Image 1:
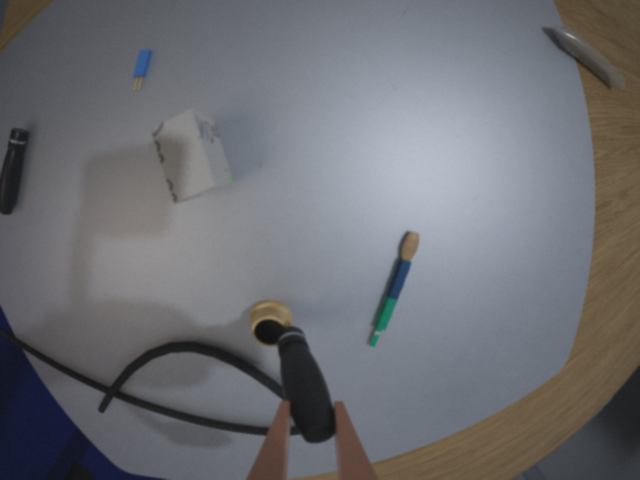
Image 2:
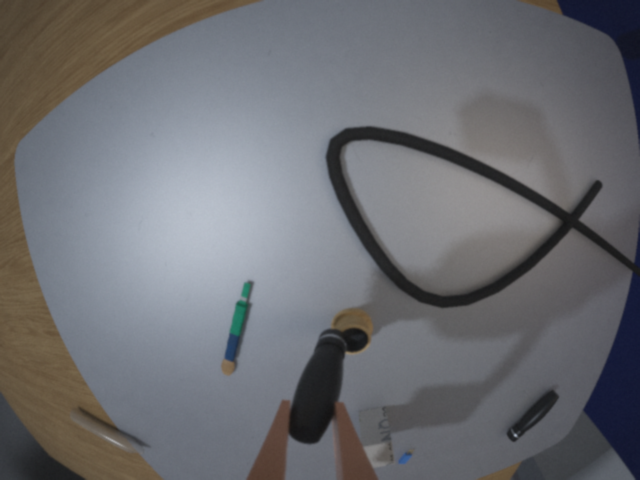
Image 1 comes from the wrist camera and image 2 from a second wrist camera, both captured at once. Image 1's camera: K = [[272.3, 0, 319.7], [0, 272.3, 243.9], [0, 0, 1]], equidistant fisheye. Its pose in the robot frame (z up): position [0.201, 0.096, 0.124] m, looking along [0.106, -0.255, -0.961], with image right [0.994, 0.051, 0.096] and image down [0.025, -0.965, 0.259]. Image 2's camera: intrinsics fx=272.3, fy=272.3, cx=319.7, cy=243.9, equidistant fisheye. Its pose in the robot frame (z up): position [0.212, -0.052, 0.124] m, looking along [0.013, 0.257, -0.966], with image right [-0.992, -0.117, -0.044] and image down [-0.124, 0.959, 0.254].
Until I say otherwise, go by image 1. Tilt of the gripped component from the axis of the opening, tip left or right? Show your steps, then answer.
Tip at (290, 337)
50 mm back along its center line: (314, 420)
If it were straight, that would be at (291, 422)
The difference has a component of 23.5 px right
At about 3.11 px/mm, that's 23.5 / 3.11 = 7.6 mm
Its tail end leans asin(7.6 / 50) = 9° that way, so its tip points left
=> Left
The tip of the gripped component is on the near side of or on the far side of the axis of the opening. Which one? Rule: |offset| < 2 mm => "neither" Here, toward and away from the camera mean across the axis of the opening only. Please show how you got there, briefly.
Image 1: tip at (290, 337), opening at (269, 332)
Image 2: tip at (333, 339), opening at (353, 340)
Let g be the gap along the axis, d the offset away from image 1's camera, and s the offset to the right in image 1
s ≈ 9.8 mm
In image 1 it looks 1.3 mm out along the axis: 0.56 g + 0.83 d - 0.06 s = 1.3
In image 2 it looks -1.3 mm out along the axis: 0.58 g - 0.77 d - 0.26 s = -1.3
Solving: g = 2.7 mm, d = 0.4 mm
=> neither
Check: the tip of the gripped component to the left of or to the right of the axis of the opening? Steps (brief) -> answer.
Tip at (290, 337), opening at (269, 332)
Gap along the axis ≈ 2.7 mm
Pushed straight in, it lands at (290, 334)
Its miss has a component of 20.7 px right
Scale that way ≈ 2.1 px/mm
Offset = 20.7 / 2.1 = 9.9 mm
=> Right
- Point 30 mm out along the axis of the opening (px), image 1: (264, 374)
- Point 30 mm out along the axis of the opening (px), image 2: (357, 382)
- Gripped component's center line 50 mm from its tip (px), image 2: (309, 420)
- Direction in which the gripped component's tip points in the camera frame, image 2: [0.20, -0.24, 0.95]
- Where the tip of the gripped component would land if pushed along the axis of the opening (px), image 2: (333, 336)
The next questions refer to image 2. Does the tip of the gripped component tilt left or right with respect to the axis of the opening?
Right
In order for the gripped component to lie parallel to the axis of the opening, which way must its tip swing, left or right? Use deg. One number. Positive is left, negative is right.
9
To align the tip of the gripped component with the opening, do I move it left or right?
Right
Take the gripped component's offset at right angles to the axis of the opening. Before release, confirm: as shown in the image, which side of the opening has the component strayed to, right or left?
Left
